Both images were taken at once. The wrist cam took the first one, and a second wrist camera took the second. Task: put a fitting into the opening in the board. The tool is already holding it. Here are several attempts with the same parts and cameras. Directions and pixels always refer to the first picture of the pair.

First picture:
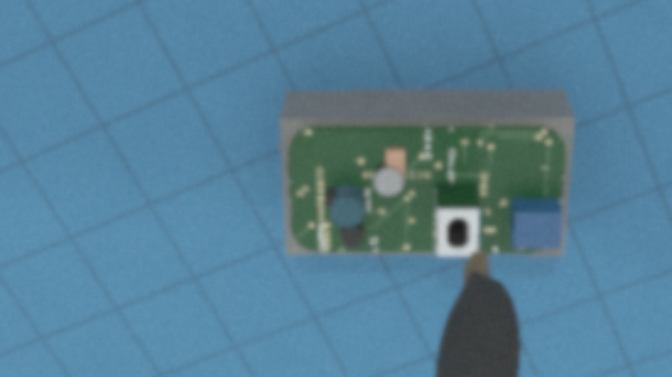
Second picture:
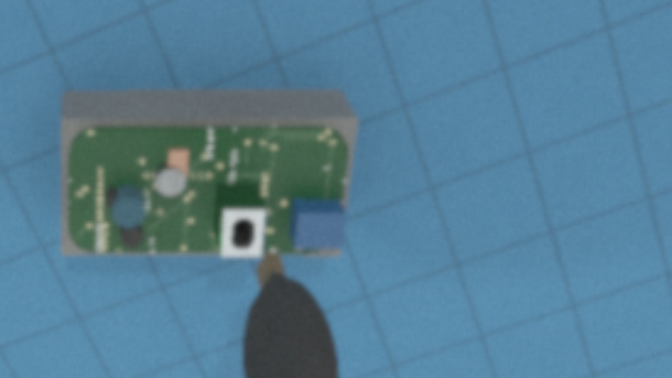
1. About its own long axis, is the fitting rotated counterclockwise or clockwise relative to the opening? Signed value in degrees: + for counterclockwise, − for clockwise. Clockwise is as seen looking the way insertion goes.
-24

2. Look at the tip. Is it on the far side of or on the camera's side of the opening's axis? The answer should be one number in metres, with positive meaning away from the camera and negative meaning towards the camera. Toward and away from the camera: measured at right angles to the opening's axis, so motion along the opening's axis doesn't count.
-0.0010

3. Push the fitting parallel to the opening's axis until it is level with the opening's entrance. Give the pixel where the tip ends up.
[471, 227]

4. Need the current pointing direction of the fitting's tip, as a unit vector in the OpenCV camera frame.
[0.10, -0.45, 0.89]

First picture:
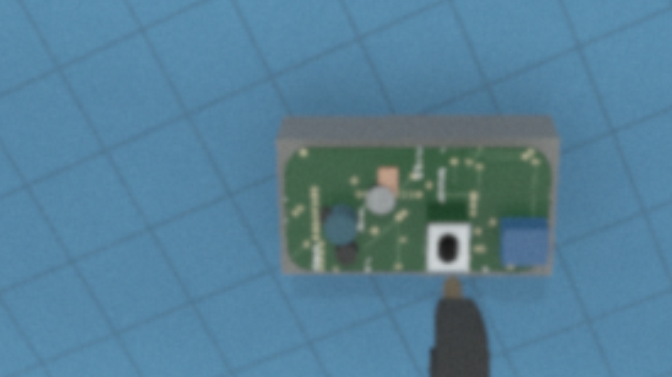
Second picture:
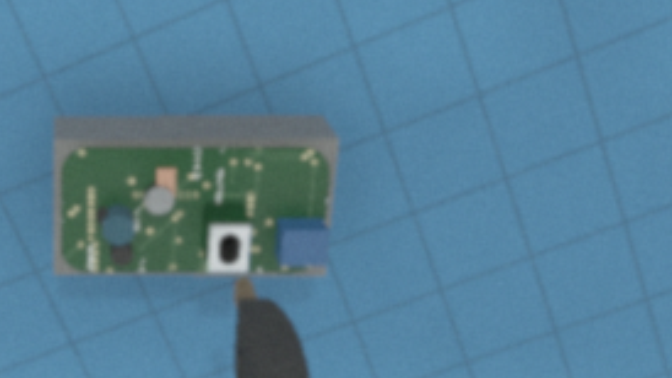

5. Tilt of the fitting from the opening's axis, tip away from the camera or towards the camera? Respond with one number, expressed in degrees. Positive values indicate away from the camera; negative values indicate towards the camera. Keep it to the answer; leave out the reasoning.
0

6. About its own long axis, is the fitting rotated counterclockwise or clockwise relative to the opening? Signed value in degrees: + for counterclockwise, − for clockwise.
0

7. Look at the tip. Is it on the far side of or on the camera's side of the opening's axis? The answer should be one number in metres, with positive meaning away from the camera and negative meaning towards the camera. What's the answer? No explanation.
0.0000

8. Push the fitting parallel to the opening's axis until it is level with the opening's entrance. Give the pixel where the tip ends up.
[448, 248]

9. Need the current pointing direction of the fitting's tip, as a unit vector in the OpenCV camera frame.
[0.05, -0.39, 0.92]

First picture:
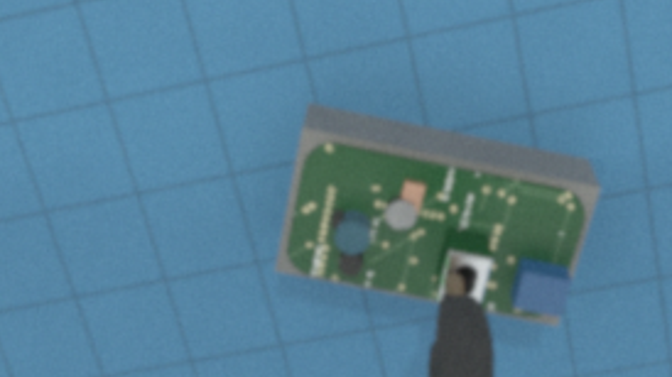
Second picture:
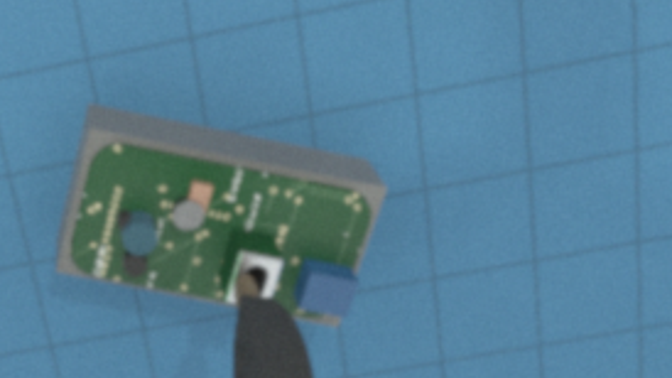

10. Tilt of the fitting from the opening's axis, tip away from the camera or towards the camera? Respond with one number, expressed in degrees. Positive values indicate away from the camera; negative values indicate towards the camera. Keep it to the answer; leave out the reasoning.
0

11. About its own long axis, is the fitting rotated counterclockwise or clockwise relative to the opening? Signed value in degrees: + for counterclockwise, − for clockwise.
7

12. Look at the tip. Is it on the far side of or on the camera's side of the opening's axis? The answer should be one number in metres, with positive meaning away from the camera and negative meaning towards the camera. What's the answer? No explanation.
0.0002

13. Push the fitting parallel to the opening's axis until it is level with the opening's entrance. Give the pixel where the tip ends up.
[452, 283]

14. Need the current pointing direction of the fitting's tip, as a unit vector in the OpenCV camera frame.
[0.05, -0.39, 0.92]

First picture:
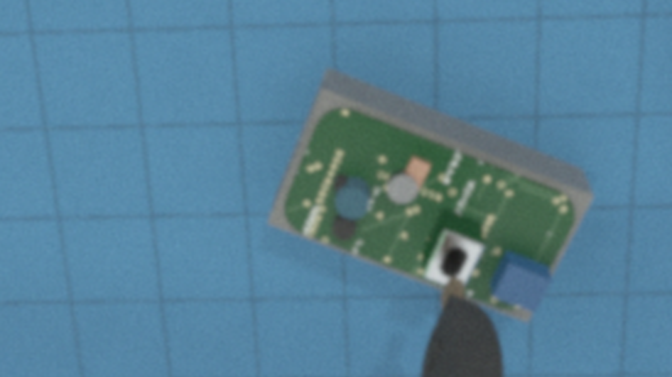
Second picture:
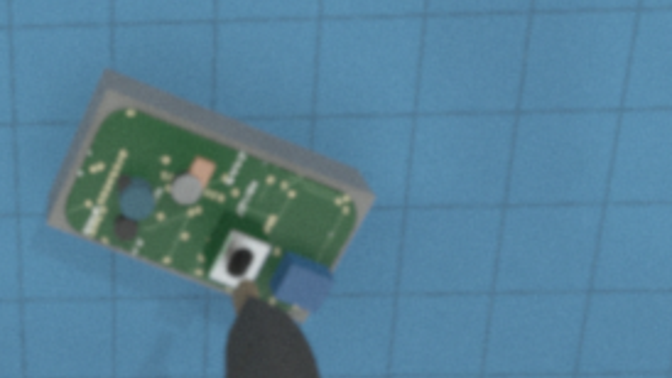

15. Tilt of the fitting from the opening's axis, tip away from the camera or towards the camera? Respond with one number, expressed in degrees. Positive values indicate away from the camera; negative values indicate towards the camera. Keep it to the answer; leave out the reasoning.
0

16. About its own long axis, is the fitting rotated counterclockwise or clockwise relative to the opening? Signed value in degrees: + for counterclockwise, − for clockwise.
0

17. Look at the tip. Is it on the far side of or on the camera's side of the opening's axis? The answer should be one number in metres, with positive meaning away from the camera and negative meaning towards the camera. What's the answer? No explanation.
0.0015

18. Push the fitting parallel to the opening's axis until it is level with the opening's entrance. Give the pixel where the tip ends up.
[450, 269]

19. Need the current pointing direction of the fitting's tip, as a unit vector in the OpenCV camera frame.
[0.05, -0.39, 0.92]

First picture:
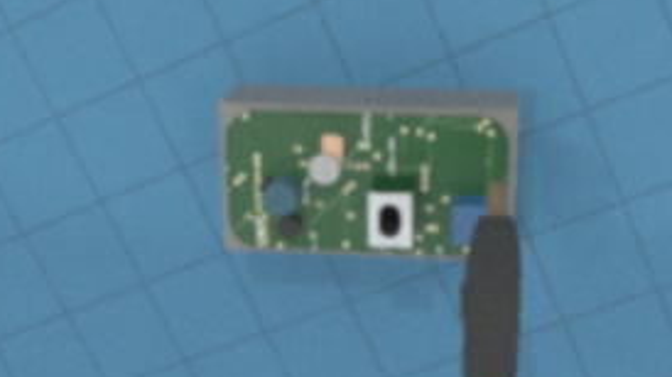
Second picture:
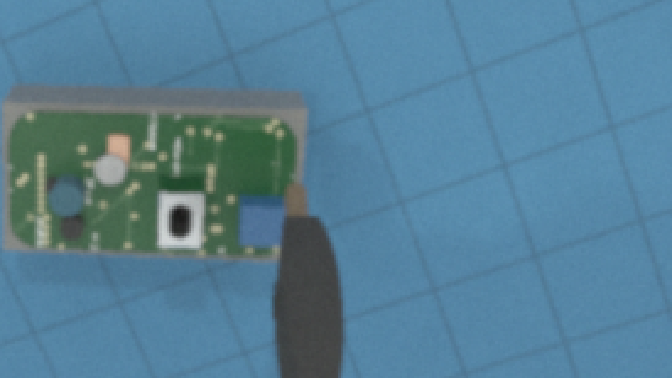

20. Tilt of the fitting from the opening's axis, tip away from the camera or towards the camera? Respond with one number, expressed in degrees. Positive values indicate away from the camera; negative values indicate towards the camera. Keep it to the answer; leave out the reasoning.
-19

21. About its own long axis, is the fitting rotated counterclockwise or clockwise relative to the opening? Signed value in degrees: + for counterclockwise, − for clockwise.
0

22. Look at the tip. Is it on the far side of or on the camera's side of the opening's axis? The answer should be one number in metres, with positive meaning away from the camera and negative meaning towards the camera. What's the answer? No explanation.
-0.0123

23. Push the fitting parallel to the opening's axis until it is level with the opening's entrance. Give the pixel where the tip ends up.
[497, 183]

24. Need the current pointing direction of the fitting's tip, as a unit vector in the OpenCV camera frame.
[0.13, -0.62, 0.78]
